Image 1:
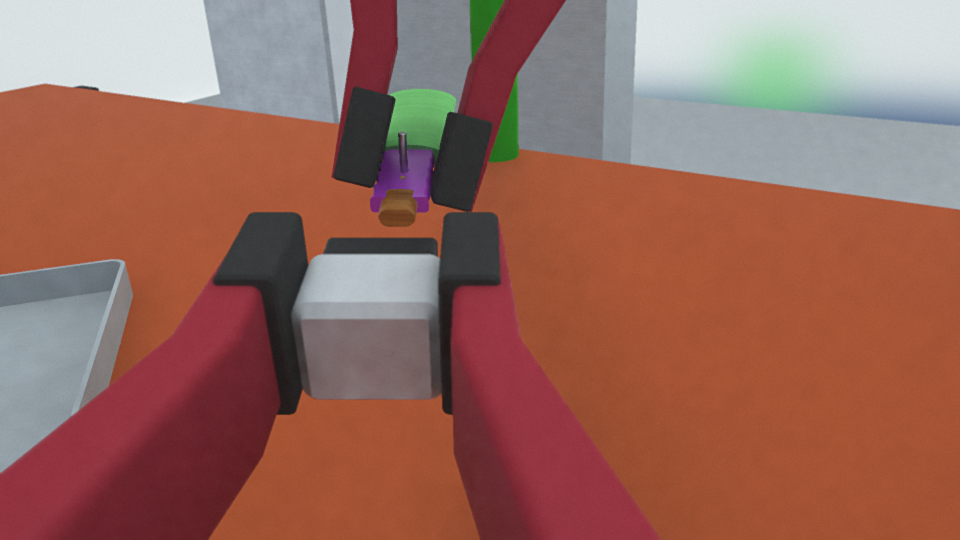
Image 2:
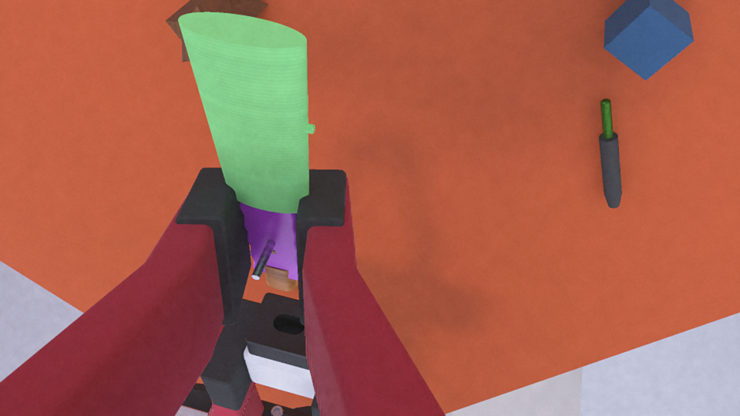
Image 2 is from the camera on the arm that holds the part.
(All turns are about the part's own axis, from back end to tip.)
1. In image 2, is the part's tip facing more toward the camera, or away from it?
Away
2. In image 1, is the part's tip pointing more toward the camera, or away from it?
Toward
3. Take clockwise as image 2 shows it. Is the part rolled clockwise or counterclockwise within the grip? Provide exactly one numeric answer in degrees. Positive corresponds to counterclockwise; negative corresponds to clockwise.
-15
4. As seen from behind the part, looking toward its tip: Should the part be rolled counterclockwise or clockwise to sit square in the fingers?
Counterclockwise
